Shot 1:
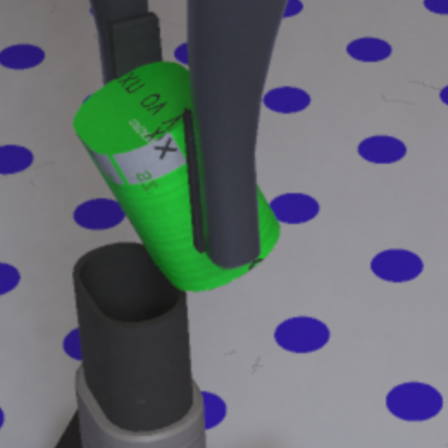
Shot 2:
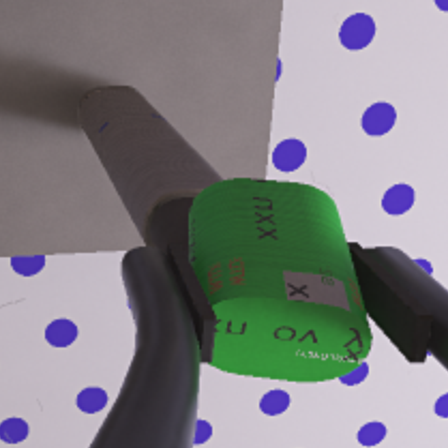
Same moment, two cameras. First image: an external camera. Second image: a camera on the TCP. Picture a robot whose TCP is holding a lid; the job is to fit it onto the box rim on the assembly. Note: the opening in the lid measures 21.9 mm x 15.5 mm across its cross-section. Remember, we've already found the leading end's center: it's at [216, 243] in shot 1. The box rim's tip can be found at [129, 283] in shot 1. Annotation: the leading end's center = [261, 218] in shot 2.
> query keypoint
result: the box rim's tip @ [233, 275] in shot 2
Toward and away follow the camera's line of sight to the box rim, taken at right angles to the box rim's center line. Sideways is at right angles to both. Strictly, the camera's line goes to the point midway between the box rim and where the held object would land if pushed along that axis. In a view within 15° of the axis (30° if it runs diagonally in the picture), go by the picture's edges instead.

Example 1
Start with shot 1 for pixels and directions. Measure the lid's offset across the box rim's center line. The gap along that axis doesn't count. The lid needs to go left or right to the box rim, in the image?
Left

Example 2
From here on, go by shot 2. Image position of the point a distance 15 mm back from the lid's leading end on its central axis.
[271, 285]

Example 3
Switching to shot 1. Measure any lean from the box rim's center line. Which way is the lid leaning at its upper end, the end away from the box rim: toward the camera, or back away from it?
Back away from it

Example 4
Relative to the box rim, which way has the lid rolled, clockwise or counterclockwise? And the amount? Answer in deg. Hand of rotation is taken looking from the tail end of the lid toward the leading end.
0°

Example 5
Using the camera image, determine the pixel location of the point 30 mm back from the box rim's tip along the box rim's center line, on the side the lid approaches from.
[114, 117]

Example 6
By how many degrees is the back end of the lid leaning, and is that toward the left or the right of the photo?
23°, toward the left.

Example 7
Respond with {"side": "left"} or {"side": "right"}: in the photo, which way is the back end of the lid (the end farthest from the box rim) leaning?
{"side": "left"}

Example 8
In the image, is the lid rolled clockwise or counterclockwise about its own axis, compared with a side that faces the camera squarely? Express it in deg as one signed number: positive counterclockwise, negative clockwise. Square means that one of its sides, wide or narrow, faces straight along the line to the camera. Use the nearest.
+7

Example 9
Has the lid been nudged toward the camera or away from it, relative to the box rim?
Away from it

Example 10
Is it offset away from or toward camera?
Away

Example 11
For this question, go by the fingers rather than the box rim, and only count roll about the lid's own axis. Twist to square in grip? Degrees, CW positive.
+2°

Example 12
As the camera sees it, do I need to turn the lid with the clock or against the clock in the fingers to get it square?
with

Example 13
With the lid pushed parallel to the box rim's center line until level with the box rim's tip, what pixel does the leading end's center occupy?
[217, 266]

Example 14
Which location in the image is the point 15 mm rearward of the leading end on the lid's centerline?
[171, 164]

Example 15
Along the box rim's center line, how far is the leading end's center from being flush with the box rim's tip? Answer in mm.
5 mm

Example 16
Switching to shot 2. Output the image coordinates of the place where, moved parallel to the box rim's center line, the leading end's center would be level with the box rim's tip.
[251, 208]

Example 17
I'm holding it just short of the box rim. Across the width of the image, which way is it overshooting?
To the right.

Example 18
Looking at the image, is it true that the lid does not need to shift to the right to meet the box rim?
Yes

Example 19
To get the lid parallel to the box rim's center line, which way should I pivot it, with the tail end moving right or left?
right

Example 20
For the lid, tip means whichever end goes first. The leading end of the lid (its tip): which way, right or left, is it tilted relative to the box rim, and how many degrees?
Right, 23°
